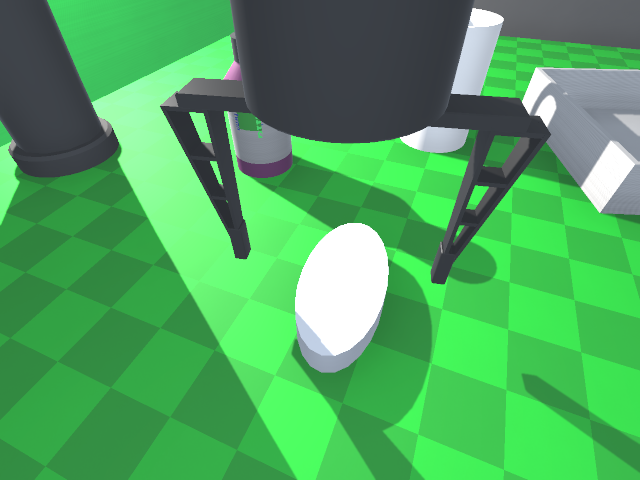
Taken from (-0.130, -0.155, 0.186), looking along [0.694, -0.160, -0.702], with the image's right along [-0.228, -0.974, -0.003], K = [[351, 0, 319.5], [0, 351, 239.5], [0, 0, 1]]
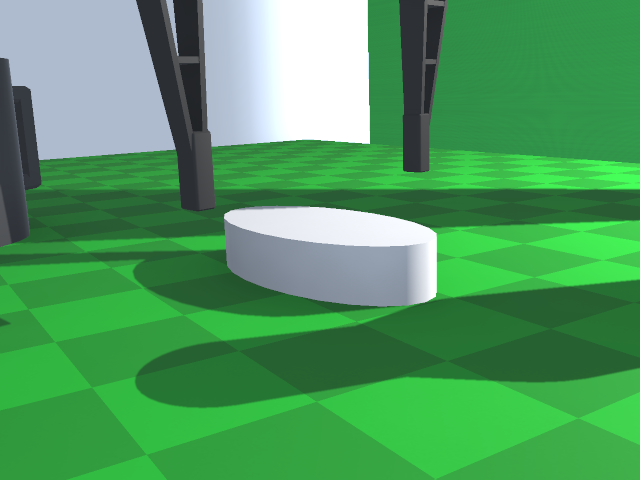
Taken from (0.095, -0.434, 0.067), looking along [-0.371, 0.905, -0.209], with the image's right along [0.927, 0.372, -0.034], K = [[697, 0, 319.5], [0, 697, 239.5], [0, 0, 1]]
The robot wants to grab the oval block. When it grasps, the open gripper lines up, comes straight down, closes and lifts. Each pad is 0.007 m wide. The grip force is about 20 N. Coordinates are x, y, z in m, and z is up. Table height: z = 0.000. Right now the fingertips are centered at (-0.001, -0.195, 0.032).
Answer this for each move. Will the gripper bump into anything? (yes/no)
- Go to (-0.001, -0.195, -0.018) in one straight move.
yes
